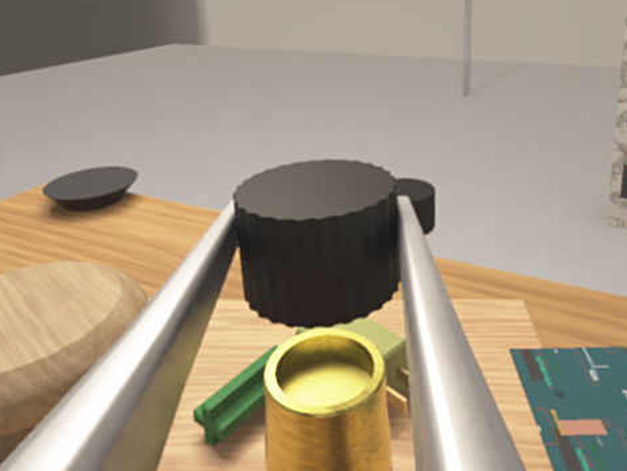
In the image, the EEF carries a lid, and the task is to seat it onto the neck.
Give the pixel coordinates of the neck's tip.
(324, 366)

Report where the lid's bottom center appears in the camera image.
(323, 280)

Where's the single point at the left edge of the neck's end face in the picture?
(265, 372)

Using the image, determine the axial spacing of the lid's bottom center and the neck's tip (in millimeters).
33

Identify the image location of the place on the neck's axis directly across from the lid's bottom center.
(320, 272)

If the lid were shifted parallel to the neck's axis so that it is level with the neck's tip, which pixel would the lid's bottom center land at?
(327, 377)

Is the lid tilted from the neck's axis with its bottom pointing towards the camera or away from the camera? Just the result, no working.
Towards

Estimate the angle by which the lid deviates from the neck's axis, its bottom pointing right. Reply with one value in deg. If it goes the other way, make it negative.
2

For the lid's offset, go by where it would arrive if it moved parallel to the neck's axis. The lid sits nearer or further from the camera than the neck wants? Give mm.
Nearer, 5 mm.
